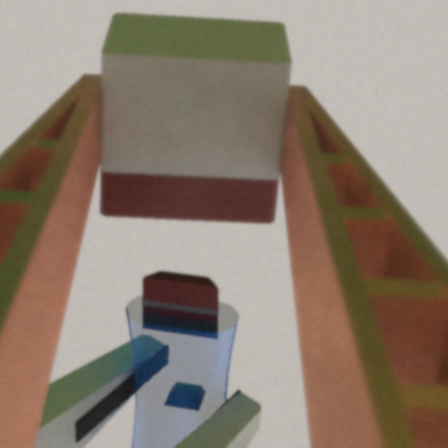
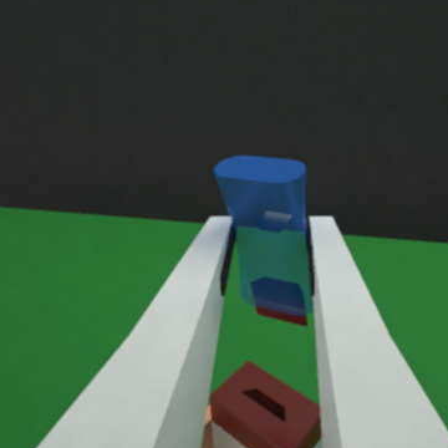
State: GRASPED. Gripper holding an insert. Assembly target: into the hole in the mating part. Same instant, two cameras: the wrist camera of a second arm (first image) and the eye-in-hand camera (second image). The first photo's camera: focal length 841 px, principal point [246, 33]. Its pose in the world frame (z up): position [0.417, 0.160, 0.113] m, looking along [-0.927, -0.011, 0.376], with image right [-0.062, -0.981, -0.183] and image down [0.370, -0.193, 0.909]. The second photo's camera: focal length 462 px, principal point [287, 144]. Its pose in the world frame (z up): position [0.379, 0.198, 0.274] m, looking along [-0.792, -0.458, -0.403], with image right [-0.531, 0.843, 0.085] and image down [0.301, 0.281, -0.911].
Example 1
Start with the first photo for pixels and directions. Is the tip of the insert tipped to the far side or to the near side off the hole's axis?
far side

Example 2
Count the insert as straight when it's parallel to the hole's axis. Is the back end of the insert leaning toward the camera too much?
Yes

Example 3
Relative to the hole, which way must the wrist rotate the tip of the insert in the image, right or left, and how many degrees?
Right, 2 degrees

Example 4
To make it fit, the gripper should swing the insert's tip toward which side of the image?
Right

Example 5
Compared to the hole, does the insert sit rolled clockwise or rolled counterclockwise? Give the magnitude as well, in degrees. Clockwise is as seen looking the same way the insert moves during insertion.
counterclockwise, 13°

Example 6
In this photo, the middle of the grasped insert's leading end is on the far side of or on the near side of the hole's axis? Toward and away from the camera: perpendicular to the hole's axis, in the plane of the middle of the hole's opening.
far side

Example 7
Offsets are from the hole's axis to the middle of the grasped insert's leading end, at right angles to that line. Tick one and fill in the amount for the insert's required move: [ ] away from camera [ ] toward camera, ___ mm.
Toward camera, 6.2 mm
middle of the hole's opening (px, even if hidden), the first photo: [189, 193]
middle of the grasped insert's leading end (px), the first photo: [182, 277]
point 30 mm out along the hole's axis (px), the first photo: [179, 357]
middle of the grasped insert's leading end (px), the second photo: [284, 316]
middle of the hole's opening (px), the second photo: [266, 402]
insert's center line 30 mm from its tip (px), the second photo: [264, 200]
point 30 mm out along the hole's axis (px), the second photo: [264, 291]
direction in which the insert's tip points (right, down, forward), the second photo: [0.12, 0.90, 0.42]
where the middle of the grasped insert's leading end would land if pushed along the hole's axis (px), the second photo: [284, 384]
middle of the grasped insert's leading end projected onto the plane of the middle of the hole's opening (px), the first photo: [188, 169]

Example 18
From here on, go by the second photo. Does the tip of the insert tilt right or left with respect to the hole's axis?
right

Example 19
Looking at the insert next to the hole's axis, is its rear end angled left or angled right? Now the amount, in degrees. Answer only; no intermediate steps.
left, 7°
